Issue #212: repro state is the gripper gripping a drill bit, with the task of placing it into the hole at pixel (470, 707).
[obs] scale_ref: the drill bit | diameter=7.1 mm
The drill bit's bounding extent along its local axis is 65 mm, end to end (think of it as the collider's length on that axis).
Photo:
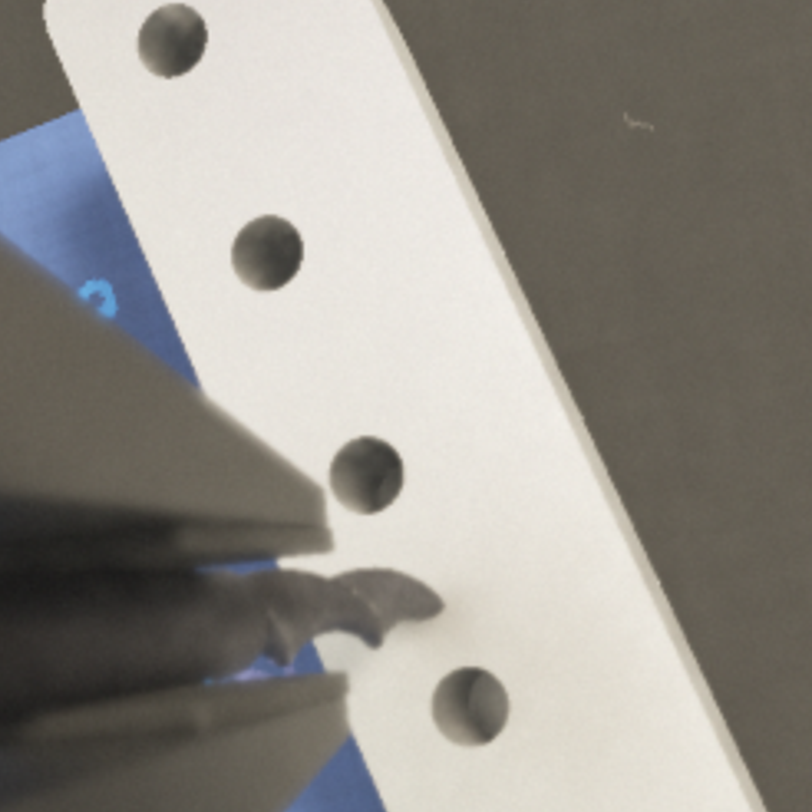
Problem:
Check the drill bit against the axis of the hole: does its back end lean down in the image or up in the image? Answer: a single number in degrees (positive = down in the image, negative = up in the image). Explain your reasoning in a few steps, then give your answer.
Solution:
Leading end at (408, 605)
50 mm back along its center line: (95, 636)
If it were straight, that would be at (157, 562)
The difference has a component of 72.8 px down in the image
At about 18.7 px/mm, that's 72.8 / 18.7 = 3.9 mm
Its back end leans asin(3.9 / 50) = 4° that way, so its leading end points up in the image
Answer: 4
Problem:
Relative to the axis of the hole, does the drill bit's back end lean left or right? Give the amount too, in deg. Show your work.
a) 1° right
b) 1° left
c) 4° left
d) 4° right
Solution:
Leading end at (408, 605)
50 mm back along its center line: (95, 636)
If it were straight, that would be at (157, 562)
The difference has a component of 64.1 px left
At about 17.22 px/mm, that's 64.1 / 17.22 = 3.7 mm
Its back end leans asin(3.7 / 50) = 4° that way, so its leading end points right
Answer: c
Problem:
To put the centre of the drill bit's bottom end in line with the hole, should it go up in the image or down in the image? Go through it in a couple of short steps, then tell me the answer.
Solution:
Leading end at (408, 605), hole at (470, 707)
Gap along the axis ≈ 2.4 mm
Pushed straight in, it lands at (415, 606)
Its miss has a component of 101.0 px up in the image
Scale that way ≈ 10.73 px/mm
Offset = 101.0 / 10.73 = 9.4 mm
Answer: down
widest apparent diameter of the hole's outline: 81 px
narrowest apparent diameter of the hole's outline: 79 px
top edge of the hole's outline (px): (470, 666)
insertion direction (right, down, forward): [0.20, 0.02, 0.98]
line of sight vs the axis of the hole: 13°
